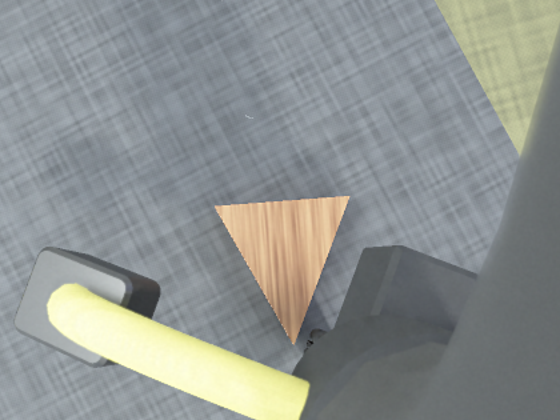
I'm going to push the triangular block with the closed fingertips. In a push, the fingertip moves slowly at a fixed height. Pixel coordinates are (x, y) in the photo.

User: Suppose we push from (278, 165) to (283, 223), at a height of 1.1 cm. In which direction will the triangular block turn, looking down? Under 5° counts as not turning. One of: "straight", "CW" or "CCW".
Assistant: straight
